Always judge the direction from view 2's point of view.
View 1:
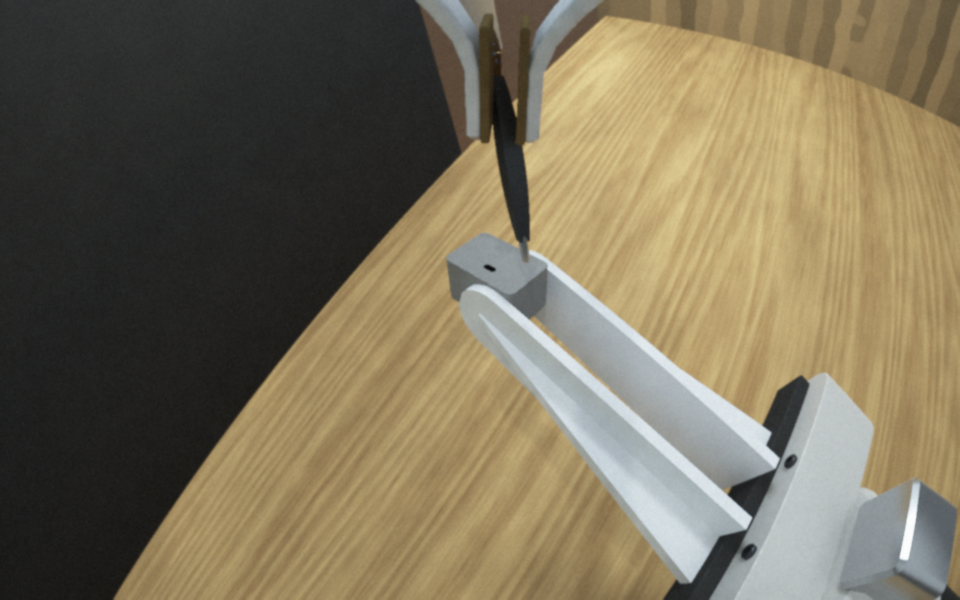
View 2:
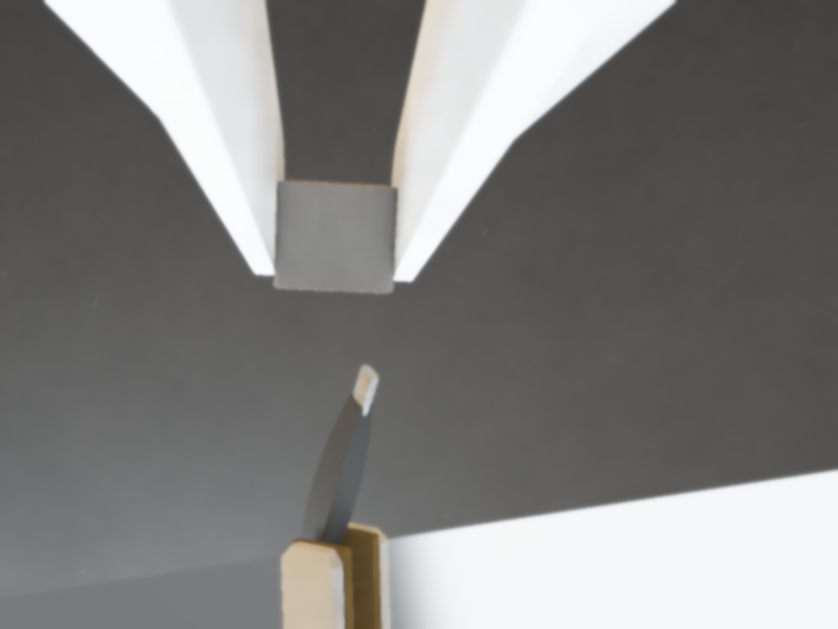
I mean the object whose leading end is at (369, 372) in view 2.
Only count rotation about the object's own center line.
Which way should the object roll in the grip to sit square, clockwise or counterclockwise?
counterclockwise
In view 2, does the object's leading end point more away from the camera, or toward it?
toward
